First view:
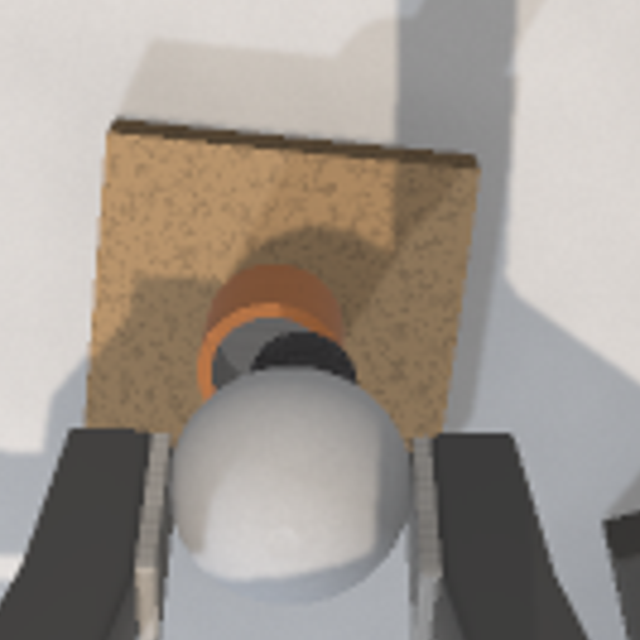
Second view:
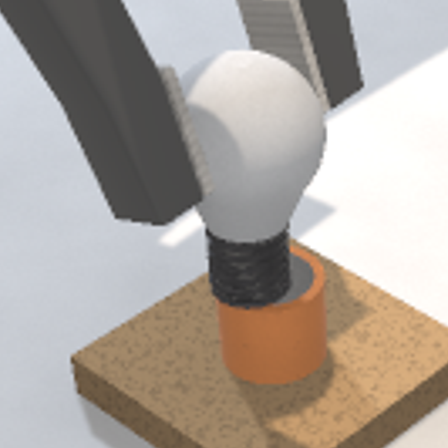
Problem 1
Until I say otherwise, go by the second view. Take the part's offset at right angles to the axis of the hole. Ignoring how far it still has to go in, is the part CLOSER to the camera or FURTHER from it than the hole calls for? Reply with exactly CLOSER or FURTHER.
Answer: CLOSER
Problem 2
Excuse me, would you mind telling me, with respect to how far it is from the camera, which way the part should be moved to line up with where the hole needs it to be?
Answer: Farther from the camera
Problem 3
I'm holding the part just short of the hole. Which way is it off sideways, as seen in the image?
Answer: Left.
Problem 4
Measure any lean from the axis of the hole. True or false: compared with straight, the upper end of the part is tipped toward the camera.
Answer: False
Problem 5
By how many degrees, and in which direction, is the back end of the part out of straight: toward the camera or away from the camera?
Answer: 2°, away from the camera
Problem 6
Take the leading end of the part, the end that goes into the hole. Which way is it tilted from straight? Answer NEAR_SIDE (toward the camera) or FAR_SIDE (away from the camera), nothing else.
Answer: NEAR_SIDE
